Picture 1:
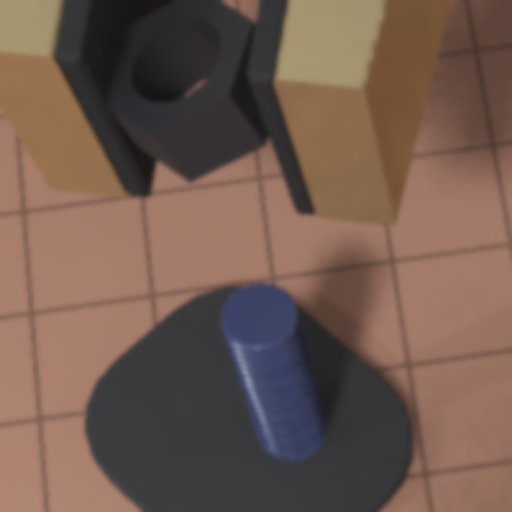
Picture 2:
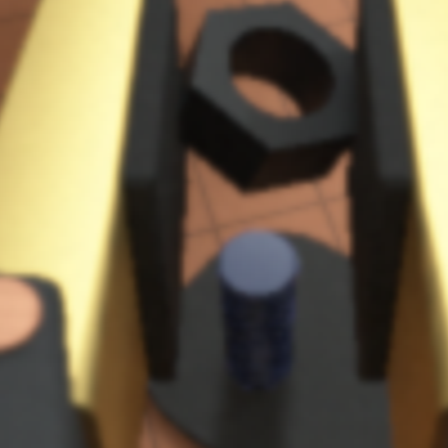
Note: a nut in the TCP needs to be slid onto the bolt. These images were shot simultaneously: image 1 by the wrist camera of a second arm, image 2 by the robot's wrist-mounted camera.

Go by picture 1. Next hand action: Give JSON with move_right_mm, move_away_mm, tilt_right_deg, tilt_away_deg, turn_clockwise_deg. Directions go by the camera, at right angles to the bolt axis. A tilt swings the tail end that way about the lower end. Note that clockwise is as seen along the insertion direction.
{"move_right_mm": -1.2, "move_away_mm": -2.5, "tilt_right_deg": 17, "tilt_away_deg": -7, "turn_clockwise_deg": 0}
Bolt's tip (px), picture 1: (259, 314)
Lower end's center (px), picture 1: (215, 113)
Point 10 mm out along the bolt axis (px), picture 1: (242, 256)
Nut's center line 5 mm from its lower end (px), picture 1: (186, 74)
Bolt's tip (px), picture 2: (257, 261)
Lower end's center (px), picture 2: (253, 122)
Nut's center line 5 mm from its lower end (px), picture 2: (274, 84)
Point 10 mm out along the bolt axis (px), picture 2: (256, 208)
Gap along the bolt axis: 27.4 mm
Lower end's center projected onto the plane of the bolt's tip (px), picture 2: (256, 286)
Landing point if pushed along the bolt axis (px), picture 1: (265, 290)
